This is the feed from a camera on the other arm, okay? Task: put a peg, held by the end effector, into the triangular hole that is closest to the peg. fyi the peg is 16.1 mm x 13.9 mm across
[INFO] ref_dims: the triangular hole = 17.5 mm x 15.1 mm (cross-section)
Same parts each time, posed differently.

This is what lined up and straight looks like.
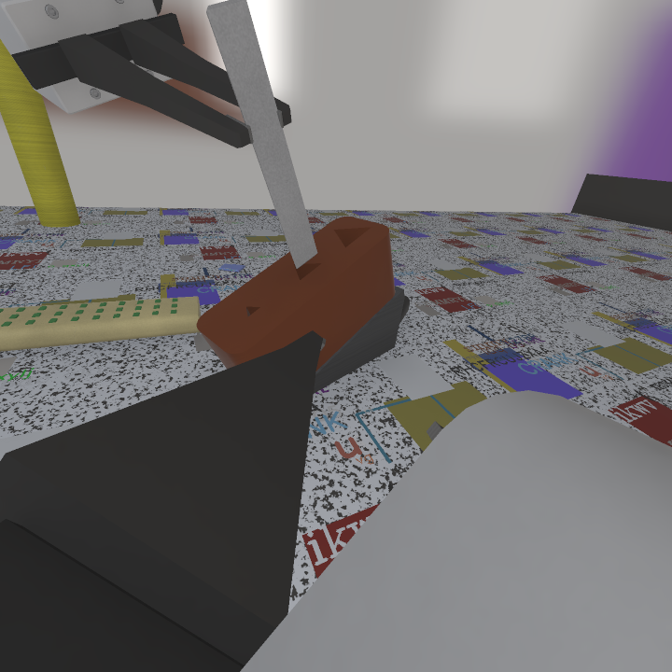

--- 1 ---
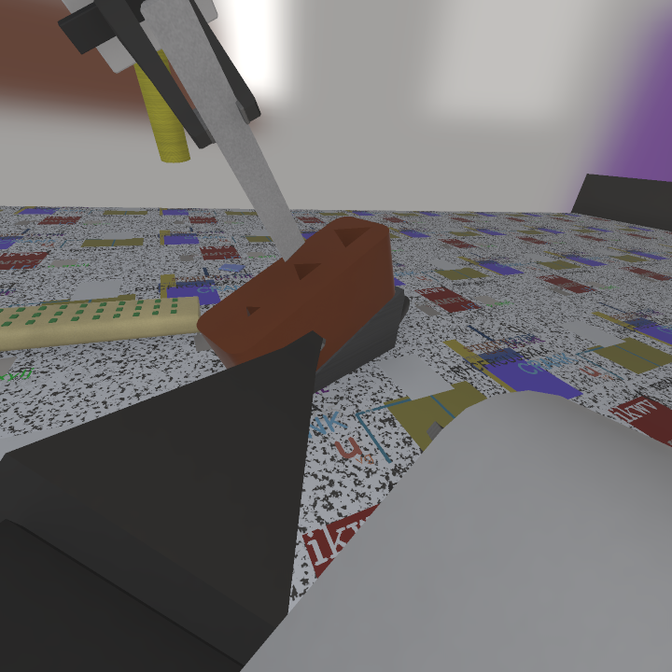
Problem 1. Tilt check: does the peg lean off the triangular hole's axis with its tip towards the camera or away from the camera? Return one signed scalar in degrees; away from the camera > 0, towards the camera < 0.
6
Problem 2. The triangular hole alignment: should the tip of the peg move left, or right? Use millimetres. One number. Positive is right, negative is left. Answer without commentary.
4.5
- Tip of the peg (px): (290, 251)
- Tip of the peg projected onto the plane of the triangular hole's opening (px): (296, 269)
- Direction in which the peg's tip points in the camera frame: [0.30, 0.55, 0.78]
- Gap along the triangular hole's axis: 12.2 mm

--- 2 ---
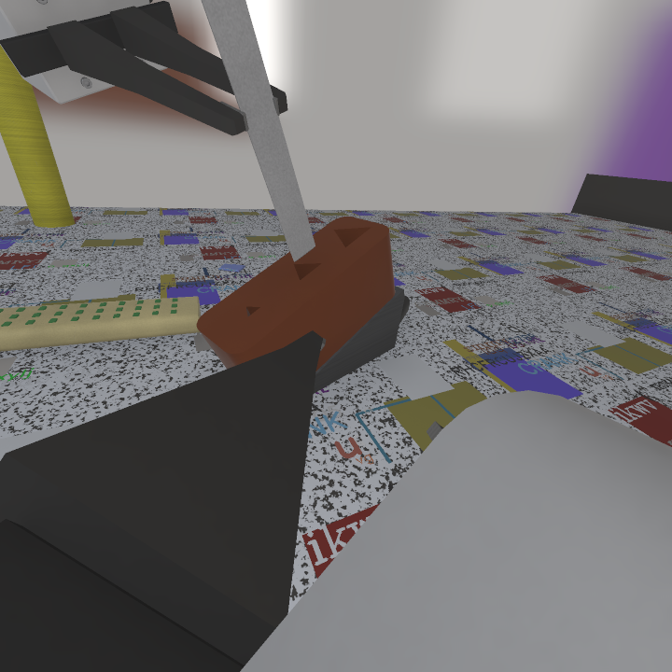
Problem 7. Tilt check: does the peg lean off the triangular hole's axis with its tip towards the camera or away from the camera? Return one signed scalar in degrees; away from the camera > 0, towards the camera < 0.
0
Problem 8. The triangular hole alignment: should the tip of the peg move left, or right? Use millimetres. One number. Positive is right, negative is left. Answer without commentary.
0.0
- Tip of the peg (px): (299, 253)
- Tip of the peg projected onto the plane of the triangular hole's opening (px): (305, 269)
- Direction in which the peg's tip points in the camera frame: [0.20, 0.67, 0.71]
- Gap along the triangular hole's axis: 10.4 mm

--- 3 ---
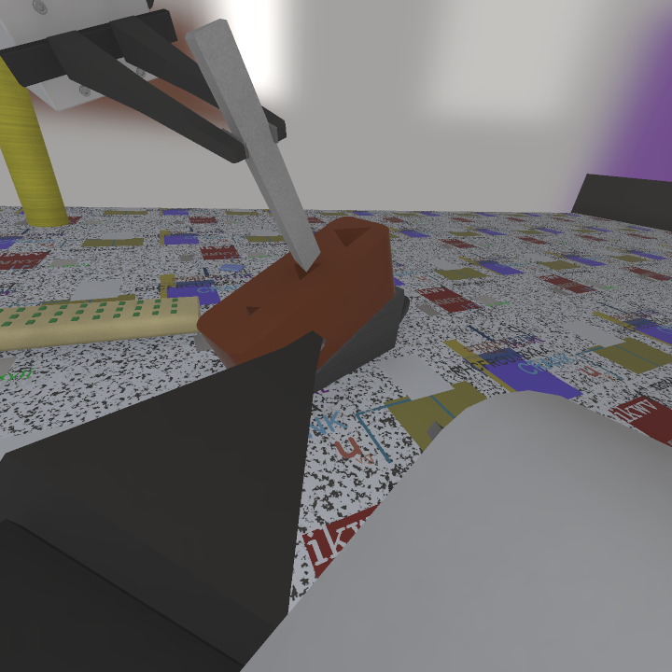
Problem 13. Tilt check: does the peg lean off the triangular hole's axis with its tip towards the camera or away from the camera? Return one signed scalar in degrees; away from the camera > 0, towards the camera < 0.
4
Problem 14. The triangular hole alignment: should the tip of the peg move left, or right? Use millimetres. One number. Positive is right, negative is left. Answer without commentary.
-2.4
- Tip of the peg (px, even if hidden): (307, 262)
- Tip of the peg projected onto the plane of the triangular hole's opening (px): (308, 266)
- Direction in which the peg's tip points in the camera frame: [0.28, 0.59, 0.76]
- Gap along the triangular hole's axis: 2.5 mm

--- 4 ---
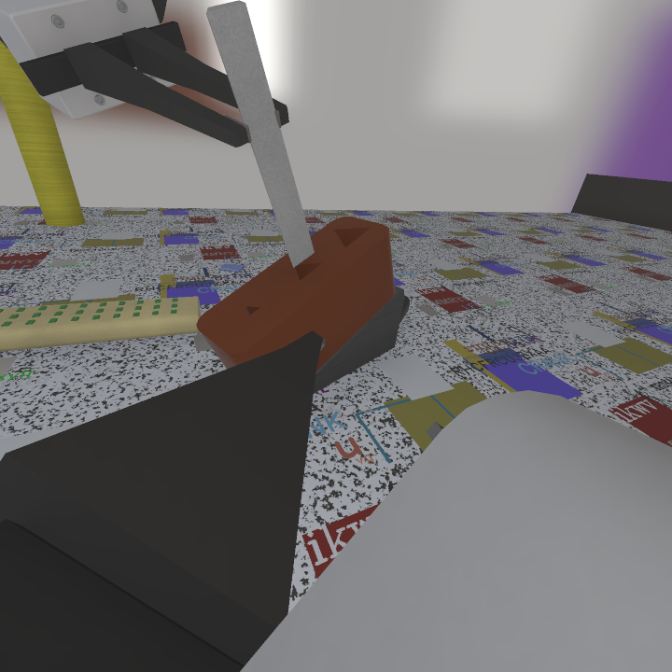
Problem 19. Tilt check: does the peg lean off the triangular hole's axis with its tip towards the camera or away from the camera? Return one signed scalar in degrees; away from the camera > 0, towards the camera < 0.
-1
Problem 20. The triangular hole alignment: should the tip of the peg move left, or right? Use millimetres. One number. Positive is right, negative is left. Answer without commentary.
1.5
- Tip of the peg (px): (299, 259)
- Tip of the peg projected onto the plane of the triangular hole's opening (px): (301, 267)
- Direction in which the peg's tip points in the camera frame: [0.19, 0.69, 0.70]
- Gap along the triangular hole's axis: 5.7 mm

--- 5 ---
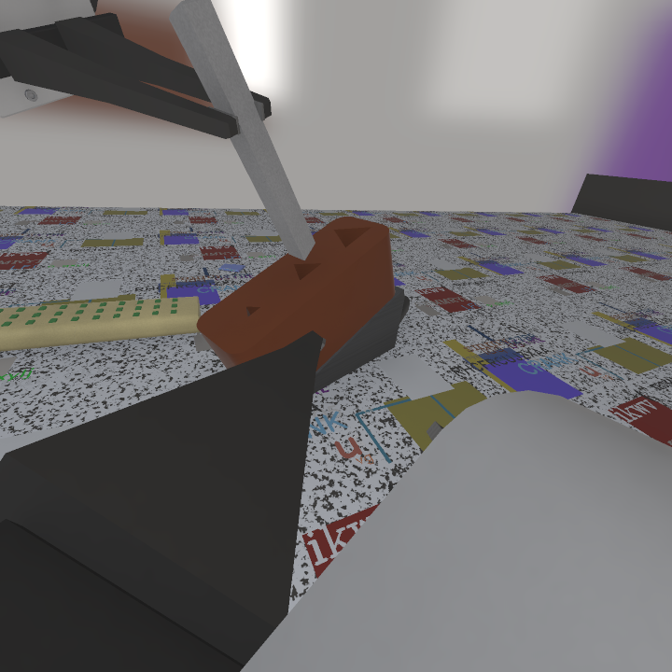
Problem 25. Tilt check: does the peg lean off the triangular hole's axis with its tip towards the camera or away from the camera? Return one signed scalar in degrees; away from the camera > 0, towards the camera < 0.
-3
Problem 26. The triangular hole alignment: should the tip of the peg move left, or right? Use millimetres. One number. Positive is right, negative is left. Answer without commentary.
-1.7
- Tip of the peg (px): (303, 253)
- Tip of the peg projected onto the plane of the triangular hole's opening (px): (308, 268)
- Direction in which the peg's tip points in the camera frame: [0.33, 0.67, 0.67]
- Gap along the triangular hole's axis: 9.3 mm

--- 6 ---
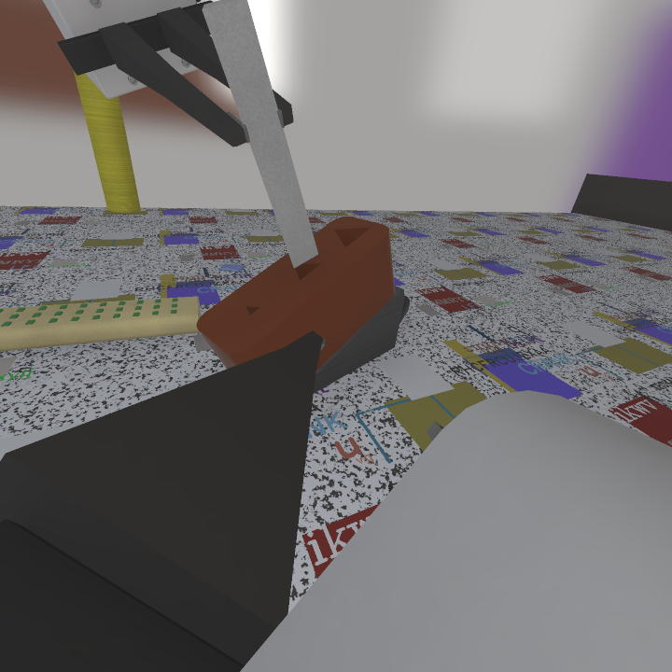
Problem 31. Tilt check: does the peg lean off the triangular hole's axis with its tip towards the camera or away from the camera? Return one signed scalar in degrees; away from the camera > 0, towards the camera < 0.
0
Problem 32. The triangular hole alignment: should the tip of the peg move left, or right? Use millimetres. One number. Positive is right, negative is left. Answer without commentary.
-0.2
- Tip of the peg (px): (302, 259)
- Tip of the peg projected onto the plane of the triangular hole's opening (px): (305, 269)
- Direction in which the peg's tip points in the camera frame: [0.20, 0.67, 0.71]
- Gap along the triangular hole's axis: 6.5 mm

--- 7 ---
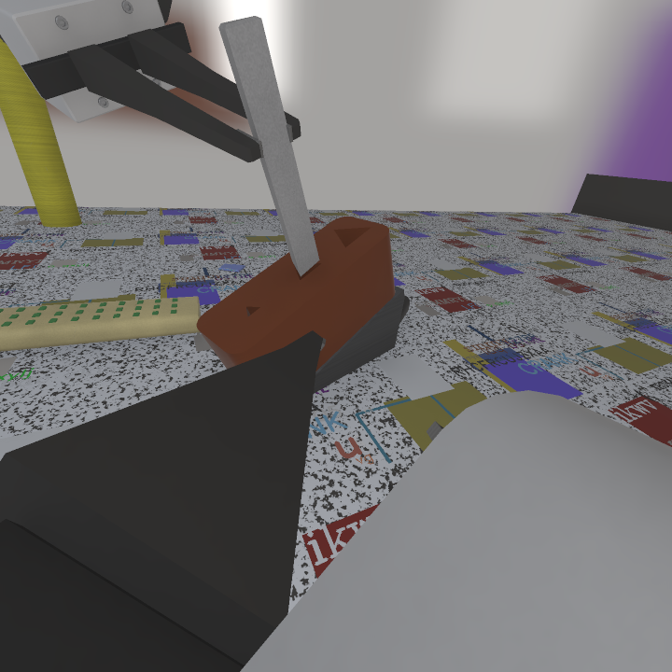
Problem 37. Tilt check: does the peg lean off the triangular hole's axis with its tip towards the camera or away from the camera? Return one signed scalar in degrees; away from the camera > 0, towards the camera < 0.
3
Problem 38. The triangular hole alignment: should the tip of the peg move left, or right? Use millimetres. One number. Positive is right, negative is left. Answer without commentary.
0.0
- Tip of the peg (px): (304, 267)
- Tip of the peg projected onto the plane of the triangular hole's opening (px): (305, 269)
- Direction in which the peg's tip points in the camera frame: [0.16, 0.65, 0.74]
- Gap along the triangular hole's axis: 1.3 mm
